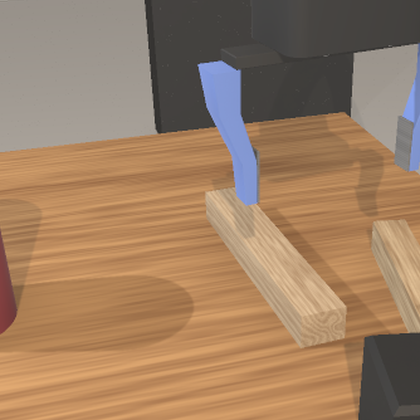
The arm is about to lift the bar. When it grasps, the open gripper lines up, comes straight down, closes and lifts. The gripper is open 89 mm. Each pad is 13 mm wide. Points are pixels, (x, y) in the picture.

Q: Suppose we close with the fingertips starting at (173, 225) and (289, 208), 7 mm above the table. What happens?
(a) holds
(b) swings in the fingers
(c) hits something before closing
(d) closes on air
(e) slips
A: a
